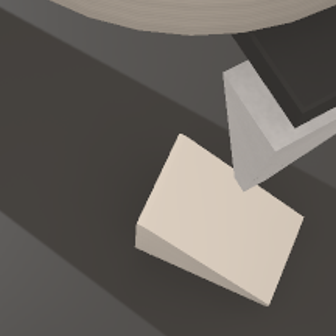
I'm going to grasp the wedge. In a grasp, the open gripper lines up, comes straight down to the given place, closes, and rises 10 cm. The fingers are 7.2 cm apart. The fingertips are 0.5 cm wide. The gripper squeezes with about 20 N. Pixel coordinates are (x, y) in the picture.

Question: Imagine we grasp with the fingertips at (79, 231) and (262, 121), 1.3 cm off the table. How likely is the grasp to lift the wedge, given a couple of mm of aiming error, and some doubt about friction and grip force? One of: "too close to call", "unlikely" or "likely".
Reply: unlikely
